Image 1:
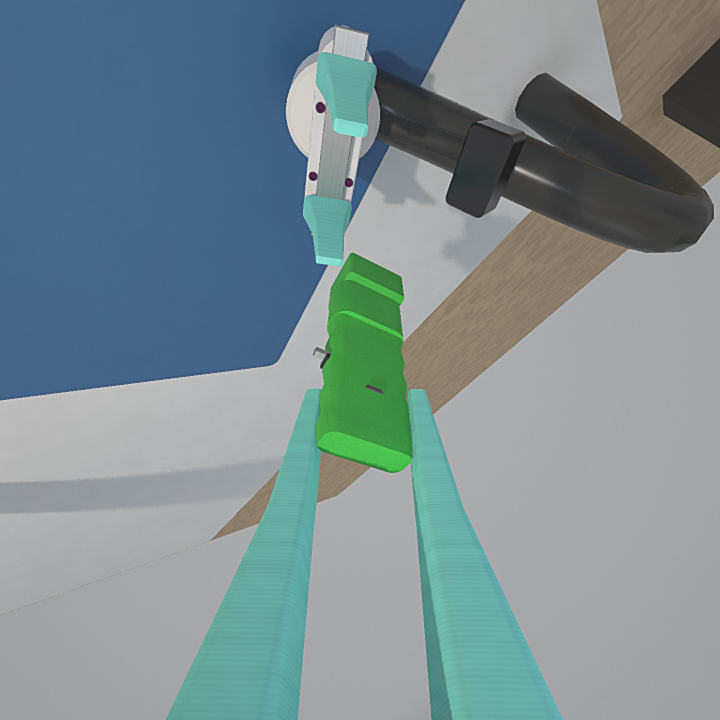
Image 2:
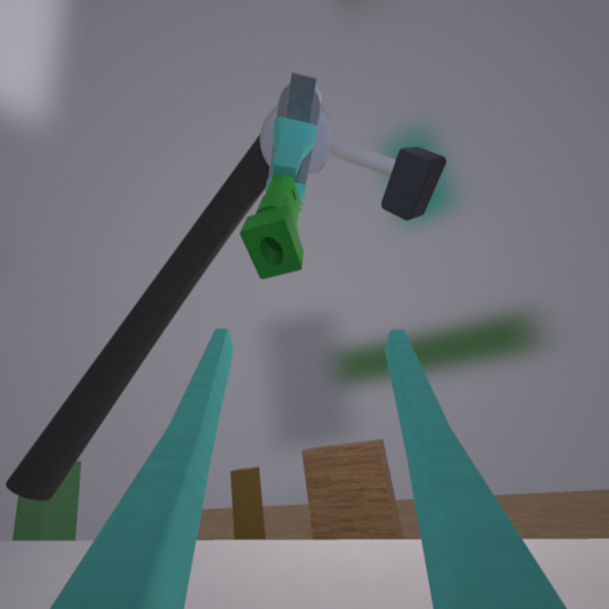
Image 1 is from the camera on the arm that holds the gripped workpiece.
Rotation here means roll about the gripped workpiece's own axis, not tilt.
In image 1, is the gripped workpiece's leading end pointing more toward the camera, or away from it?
away

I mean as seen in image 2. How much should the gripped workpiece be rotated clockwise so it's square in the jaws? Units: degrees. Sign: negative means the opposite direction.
+28.5

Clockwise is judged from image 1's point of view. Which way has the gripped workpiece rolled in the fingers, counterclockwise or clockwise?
clockwise
